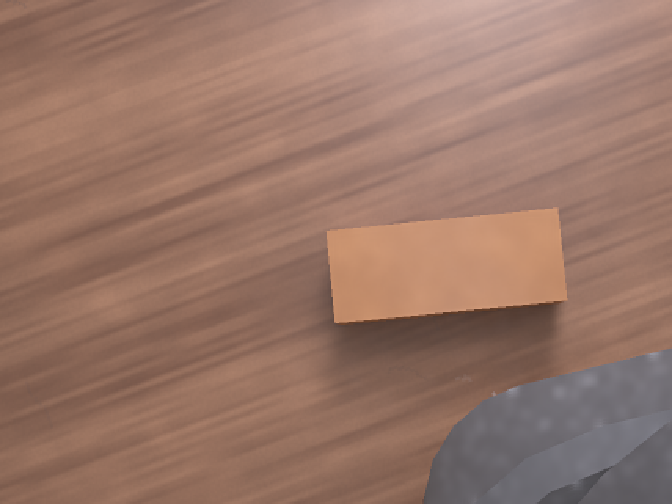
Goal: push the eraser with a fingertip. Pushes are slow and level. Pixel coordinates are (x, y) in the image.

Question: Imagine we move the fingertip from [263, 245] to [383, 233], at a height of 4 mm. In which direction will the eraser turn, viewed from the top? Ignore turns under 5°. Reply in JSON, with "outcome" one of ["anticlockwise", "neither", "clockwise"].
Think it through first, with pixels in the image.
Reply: In the image, it goes mostly right.
The center of mass is at [446, 268].
The push's line passes above the center of mass.
Pushing right, above the center of mass, turns it clockwise.
Answer: {"outcome": "clockwise"}
